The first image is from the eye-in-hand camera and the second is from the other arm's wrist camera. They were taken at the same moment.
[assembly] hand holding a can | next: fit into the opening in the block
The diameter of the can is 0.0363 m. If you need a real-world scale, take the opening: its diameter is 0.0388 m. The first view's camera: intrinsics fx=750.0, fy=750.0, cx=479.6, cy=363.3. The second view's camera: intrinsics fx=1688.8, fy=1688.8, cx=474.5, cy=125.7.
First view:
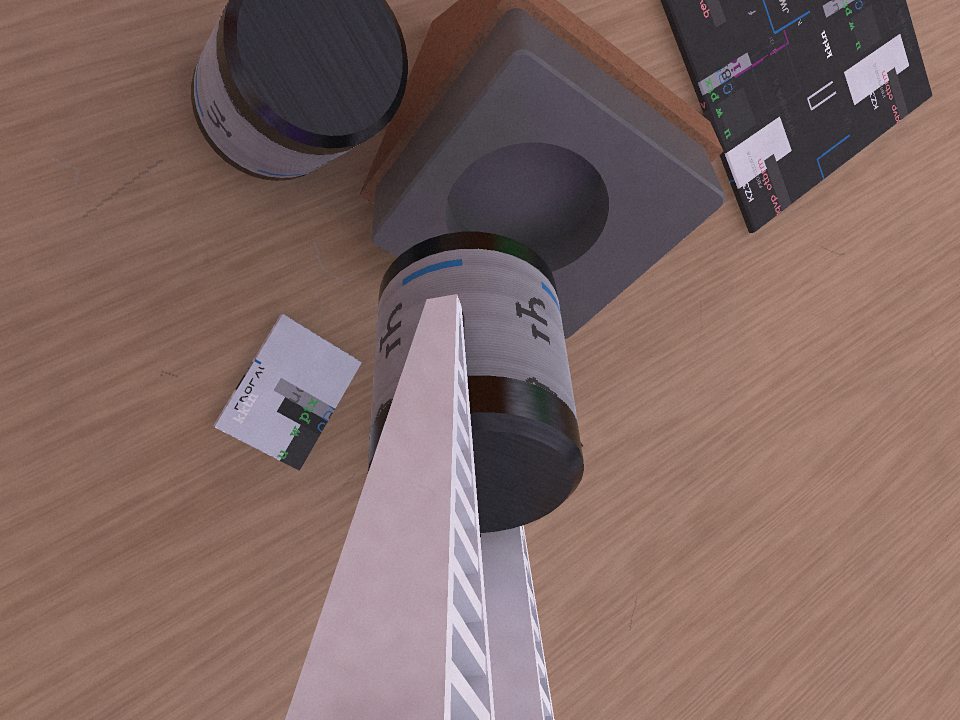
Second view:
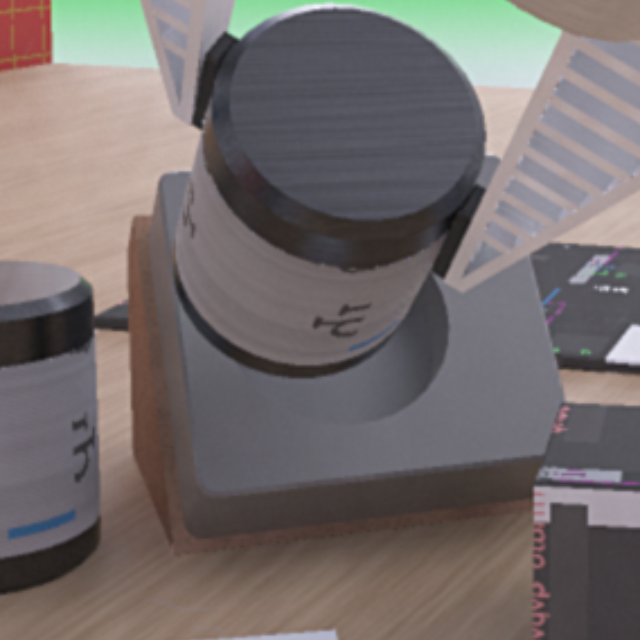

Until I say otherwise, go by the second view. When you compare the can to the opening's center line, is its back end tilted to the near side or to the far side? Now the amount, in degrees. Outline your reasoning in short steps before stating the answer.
If it were straight, the can would be seen about 29° from end-on
It's seen about 29° from end-on
Its back end leans 29 - 29 = 0°
Final answer: 0°
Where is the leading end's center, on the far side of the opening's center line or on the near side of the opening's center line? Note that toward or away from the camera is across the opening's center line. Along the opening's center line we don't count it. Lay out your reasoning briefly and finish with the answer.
The second view: leading end at (291, 272), opening at (337, 317)
The first view: leading end at (467, 294), opening at (527, 215)
Let g be the gap along the axis, d the offset away from the second view's camera, and s the offset to the right in the second view
s ≈ -9.4 mm
In the second view it looks 3.7 mm out along the axis: 0.48 g + 0.88 d + 0.03 s = 3.7
In the first view it looks 14.1 mm out along the axis: 0.61 g - 0.24 d + 0.76 s = 14.1
Solving: g = 30.1 mm, d = -11.9 mm
Final answer: near side
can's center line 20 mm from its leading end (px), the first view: (471, 368)
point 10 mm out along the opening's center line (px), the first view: (530, 241)
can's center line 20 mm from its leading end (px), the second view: (316, 207)
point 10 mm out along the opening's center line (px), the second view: (348, 290)
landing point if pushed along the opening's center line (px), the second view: (262, 358)
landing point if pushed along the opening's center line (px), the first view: (464, 205)
